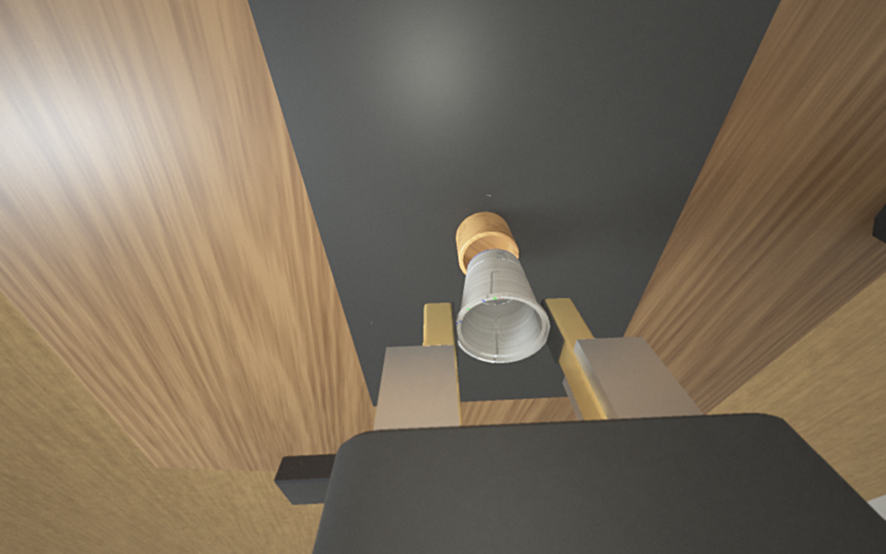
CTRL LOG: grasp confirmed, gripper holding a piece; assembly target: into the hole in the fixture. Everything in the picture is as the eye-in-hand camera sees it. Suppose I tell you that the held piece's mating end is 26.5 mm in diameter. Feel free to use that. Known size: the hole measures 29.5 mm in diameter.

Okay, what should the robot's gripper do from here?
Swing the piece's tail end 5.5° right, pivoting on its tip. Move the piece 6 mm away from the camera. Then guide it straight in.
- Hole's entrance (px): (489, 258)
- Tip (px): (493, 271)
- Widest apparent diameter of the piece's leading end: 54 px
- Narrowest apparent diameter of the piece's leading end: 44 px
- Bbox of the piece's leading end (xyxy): [466, 248, 521, 292]
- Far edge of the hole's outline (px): (494, 278)
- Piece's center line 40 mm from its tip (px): (501, 332)
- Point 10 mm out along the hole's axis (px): (491, 268)
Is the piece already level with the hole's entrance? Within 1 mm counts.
No
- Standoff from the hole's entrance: 22 mm
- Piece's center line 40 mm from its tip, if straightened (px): (511, 332)
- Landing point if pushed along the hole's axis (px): (487, 249)
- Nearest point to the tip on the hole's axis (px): (495, 281)
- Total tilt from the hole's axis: 5.8°
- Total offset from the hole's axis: 6 mm
